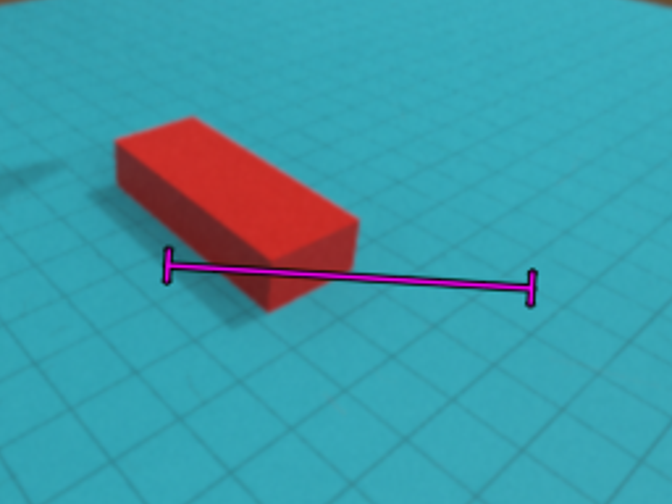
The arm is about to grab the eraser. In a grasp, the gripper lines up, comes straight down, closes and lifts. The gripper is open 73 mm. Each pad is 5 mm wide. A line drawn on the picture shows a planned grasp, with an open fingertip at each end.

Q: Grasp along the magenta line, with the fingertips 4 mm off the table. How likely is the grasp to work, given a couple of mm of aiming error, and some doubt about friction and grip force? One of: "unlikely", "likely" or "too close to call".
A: unlikely
